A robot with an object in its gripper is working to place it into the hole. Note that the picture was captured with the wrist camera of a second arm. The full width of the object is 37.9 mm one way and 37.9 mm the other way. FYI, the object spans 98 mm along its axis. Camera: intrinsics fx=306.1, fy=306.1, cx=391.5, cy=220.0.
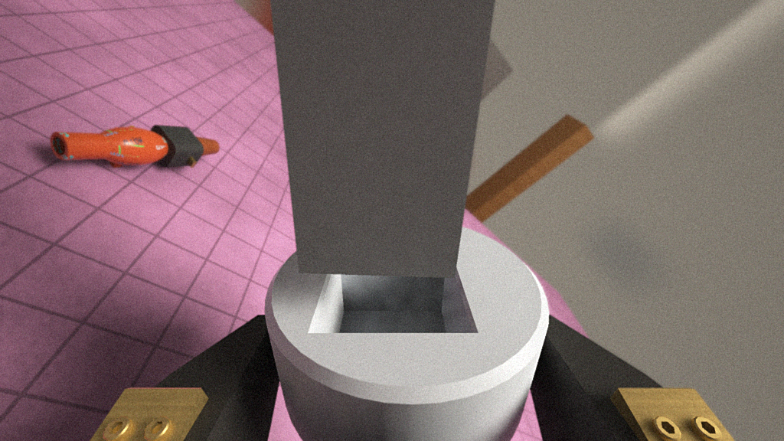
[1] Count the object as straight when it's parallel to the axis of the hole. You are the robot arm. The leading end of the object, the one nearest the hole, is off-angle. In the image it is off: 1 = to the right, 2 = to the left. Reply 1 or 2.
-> 2
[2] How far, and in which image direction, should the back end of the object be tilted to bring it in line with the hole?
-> 2° to the left
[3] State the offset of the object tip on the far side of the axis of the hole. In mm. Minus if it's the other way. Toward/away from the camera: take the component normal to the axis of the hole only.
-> +5.2
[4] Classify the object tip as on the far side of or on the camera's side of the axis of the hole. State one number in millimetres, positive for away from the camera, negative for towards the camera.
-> +5.2
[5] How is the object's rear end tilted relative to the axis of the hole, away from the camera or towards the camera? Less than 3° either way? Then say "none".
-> none
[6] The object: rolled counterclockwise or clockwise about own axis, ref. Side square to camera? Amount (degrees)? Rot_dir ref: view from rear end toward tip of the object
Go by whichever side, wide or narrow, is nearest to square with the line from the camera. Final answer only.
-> Clockwise, 1°
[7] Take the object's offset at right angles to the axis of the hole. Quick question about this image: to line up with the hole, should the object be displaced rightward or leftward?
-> It should be displaced rightward.
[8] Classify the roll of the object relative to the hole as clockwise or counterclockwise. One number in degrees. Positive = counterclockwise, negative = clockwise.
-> 0
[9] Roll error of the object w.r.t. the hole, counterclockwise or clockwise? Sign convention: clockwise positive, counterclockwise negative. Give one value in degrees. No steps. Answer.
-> 0
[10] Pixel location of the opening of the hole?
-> (392, 281)
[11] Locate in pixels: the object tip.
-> (379, 239)
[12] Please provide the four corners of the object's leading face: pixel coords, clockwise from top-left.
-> (328, 212), (434, 216), (454, 278), (298, 273)
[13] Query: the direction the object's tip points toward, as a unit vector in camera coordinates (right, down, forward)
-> [-0.04, 0.91, 0.41]
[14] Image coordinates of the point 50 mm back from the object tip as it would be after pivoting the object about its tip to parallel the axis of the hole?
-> (376, 47)
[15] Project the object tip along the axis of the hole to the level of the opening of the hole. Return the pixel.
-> (380, 271)
